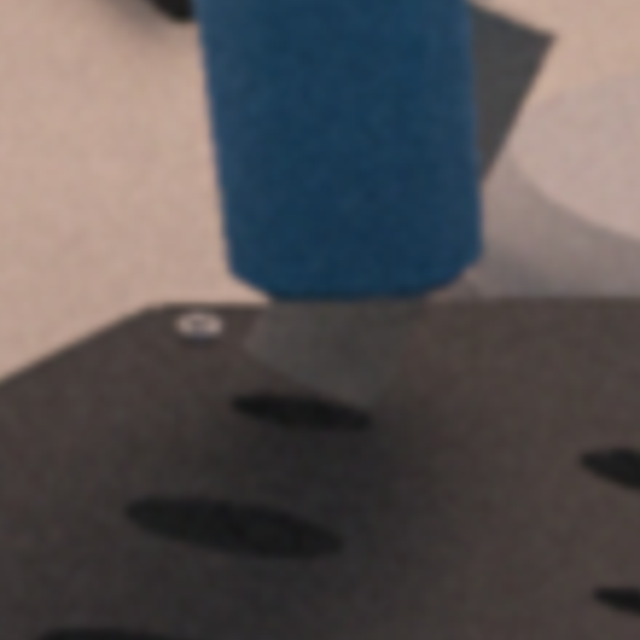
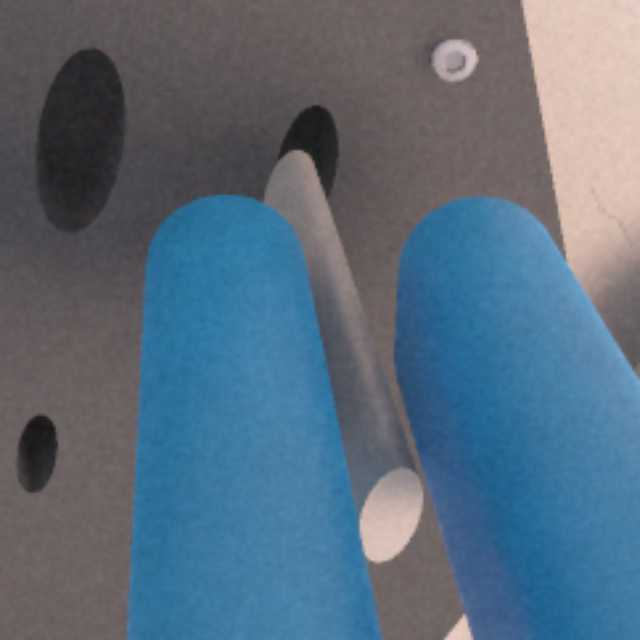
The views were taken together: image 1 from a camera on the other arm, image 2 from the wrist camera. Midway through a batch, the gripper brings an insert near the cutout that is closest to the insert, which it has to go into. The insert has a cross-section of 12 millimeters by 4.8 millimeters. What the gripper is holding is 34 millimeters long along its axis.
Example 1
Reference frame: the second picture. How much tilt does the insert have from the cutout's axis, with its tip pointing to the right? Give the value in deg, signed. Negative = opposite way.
-4
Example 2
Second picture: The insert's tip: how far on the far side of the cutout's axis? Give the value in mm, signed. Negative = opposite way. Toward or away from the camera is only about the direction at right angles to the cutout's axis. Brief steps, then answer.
The second picture: tip at [290, 200], cutout at [305, 170]
The first picture: tip at [311, 377], cutout at [301, 412]
Let g be the gap along the axis, d the offset away from the second picture's camera, and s the offset to the right in the second picture
s ≈ -1.9 mm
In the second picture it looks 2.2 mm out along the axis: 0.41 g + 0.91 d + 0.01 s = 2.2
In the first picture it looks 3.0 mm out along the axis: 0.88 g + 0.06 d + 0.47 s = 3.0
Solving: g = 4.4 mm, d = 0.5 mm
=> +0.5
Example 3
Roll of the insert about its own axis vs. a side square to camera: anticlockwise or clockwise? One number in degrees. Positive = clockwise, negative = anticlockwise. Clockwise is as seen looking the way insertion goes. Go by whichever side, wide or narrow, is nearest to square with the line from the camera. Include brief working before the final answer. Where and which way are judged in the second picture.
Across its tip, its midline runs from [263, 202] to [316, 197]
Square to the camera, that would run from [264, 208] to [316, 192]
So it's rolled about 17° clockwise
=> +17
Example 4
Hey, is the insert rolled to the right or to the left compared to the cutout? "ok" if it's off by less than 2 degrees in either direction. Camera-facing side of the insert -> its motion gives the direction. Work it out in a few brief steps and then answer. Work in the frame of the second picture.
Across its tip, its midline runs from [263, 202] to [316, 197]
Matched to the cutout, that would run from [264, 200] to [316, 200]
So it's rolled about 8° to the left
=> left
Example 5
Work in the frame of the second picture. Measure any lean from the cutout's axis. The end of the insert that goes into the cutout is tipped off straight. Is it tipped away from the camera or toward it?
toward
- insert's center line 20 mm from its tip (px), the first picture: [412, 163]
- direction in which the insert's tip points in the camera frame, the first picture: [-0.38, 0.84, 0.38]
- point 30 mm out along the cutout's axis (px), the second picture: [343, 331]
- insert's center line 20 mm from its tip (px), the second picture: [345, 374]
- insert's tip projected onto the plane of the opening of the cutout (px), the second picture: [286, 180]
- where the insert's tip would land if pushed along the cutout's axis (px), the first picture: [309, 422]
